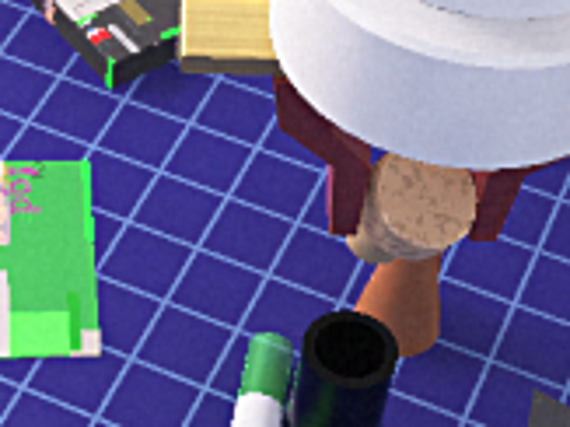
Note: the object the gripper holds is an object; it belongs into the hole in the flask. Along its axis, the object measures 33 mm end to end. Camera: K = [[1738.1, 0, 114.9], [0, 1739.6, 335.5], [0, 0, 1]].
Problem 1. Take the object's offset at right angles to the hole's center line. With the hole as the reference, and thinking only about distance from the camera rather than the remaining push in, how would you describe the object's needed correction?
Closer to the camera
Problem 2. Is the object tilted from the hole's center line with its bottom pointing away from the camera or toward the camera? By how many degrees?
19° away
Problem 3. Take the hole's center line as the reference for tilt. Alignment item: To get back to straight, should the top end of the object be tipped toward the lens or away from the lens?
The top end should be tipped 19° away from the lens.
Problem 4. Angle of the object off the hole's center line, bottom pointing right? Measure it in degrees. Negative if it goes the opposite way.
-17
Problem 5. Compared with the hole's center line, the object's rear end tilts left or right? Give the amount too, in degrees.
17° right
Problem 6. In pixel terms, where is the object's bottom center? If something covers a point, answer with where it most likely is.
[375, 233]
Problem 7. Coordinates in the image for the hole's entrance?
[350, 348]
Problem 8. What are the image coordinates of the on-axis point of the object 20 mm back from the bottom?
[405, 209]
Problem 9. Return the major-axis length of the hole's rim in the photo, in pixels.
74
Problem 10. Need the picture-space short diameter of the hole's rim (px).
58
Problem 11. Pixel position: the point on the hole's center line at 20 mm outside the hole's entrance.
[360, 303]
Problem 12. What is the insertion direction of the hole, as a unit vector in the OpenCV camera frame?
[-0.03, 0.60, 0.80]
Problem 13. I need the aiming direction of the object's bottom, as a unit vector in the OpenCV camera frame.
[-0.23, 0.24, 0.94]
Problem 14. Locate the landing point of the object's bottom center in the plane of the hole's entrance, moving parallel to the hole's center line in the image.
[350, 342]
